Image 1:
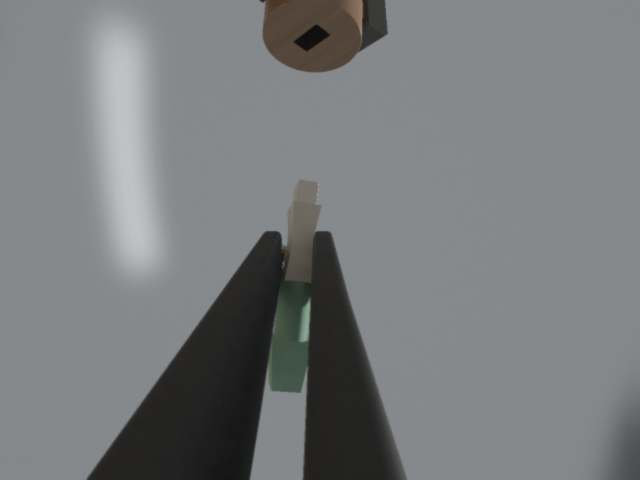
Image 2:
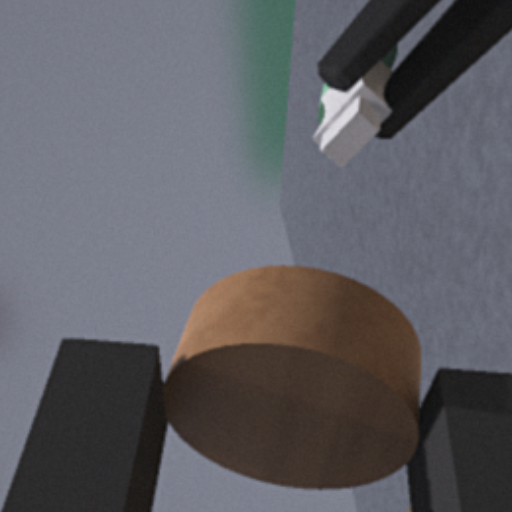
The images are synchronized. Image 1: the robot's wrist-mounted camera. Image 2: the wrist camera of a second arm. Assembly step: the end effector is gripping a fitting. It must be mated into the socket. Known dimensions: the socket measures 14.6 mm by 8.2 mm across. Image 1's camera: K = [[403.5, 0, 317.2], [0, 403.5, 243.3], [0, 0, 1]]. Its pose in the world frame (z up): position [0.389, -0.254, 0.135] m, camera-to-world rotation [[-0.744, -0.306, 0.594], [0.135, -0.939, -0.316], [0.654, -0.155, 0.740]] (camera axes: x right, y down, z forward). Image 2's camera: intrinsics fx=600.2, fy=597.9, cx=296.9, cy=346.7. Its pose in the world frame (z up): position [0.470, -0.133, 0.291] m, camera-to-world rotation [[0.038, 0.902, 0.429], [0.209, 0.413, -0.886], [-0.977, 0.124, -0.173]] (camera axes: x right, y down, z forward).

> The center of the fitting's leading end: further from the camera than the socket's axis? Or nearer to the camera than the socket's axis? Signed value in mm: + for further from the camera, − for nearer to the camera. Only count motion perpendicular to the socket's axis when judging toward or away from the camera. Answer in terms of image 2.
-2.1

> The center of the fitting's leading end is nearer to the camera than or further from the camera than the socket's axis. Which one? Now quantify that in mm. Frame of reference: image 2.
nearer, 2.1 mm

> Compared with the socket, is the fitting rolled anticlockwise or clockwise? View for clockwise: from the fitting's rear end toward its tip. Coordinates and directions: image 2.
anticlockwise

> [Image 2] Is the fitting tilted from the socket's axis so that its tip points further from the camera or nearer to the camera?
nearer

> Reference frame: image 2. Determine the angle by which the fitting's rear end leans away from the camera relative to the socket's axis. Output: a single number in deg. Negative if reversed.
6

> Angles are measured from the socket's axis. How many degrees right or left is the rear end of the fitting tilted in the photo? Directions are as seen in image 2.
2° left.

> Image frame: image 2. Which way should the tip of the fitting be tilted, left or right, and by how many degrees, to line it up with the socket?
Left, 2 degrees

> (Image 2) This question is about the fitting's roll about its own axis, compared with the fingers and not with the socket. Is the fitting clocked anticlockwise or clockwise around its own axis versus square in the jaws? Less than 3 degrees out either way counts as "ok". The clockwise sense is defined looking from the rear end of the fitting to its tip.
clockwise

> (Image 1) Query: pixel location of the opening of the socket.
[311, 38]

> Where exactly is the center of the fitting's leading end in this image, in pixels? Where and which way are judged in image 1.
[306, 185]

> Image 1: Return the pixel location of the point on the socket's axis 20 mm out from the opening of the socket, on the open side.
[308, 80]

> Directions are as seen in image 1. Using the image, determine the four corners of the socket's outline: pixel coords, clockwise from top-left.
[292, 41], [316, 23], [330, 35], [306, 51]

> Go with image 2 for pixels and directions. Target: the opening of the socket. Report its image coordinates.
[308, 351]

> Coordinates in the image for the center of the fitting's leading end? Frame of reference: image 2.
[349, 140]

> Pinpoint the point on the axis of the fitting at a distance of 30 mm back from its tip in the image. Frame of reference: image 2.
[354, 93]

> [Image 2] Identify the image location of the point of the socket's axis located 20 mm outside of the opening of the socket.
[323, 274]

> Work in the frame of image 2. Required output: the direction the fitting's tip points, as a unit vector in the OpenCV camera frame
[-0.11, 0.69, -0.72]

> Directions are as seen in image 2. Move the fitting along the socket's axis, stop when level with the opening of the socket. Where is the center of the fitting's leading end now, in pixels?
[308, 343]

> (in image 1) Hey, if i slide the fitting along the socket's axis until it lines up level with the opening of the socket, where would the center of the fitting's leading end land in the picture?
[315, 36]

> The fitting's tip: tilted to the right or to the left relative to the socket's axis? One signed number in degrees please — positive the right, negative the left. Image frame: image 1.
3

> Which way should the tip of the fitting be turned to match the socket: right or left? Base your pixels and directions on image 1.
Left

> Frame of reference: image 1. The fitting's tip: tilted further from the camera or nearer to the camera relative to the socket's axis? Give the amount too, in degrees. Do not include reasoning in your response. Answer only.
nearer, 6 degrees

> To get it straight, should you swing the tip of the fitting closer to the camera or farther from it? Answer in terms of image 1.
farther
